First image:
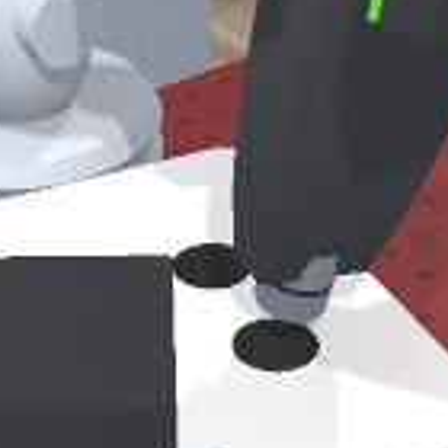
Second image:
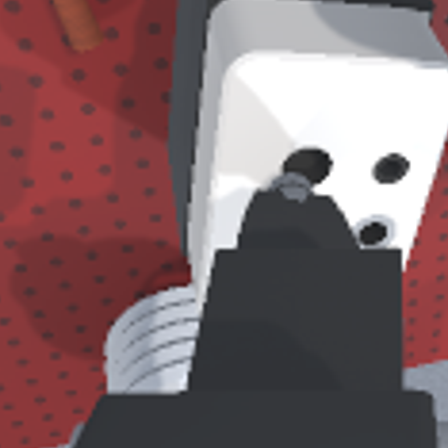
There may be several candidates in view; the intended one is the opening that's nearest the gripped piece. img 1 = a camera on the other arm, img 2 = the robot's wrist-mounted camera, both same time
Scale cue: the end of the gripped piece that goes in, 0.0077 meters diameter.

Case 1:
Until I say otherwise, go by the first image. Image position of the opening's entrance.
(275, 344)
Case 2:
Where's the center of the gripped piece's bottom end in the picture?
(288, 299)
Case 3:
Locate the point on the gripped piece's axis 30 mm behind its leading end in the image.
(365, 46)
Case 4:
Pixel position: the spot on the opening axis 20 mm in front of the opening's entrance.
(280, 177)
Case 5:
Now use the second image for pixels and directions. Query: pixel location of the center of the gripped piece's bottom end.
(290, 191)
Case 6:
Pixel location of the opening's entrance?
(306, 168)
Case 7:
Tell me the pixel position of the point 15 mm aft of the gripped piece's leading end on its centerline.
(294, 241)
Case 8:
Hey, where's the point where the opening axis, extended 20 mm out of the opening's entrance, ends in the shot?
(333, 246)
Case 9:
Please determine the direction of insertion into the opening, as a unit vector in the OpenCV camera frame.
[-0.26, -0.63, 0.73]
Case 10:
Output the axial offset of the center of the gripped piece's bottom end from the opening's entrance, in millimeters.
3 mm
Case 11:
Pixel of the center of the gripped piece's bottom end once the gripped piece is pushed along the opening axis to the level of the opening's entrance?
(287, 181)
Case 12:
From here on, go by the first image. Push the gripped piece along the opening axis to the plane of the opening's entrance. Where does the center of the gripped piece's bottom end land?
(288, 321)
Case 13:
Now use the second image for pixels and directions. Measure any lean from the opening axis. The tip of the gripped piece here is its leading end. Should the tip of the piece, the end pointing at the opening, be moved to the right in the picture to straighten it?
No
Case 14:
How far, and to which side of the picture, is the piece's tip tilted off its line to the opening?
6.0° to the right
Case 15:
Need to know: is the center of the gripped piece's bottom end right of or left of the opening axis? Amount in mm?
left, 4 mm
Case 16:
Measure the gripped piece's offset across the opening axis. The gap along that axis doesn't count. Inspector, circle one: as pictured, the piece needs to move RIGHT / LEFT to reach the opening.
Right
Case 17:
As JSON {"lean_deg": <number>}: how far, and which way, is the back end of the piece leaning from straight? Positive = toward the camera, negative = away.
{"lean_deg": 10.0}
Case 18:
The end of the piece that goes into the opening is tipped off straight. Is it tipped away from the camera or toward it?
away
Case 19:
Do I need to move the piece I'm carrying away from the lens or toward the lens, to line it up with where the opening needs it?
I need to move it toward the lens.
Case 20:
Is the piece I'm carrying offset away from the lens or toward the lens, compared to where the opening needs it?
It's offset away from the lens.
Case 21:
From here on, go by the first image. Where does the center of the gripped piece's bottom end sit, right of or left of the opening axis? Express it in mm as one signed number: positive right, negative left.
1
